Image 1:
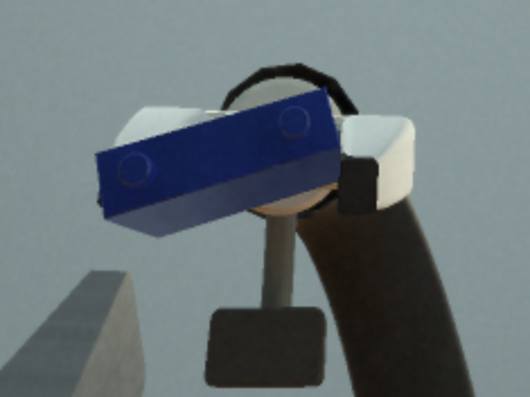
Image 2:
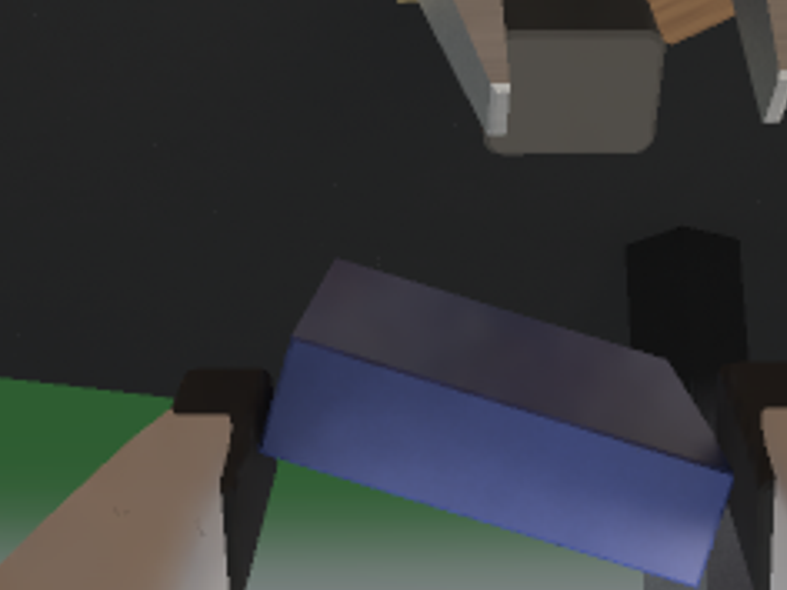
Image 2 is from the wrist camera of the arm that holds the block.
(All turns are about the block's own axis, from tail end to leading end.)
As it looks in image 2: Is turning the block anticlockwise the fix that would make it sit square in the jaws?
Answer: yes

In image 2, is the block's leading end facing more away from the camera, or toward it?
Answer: away
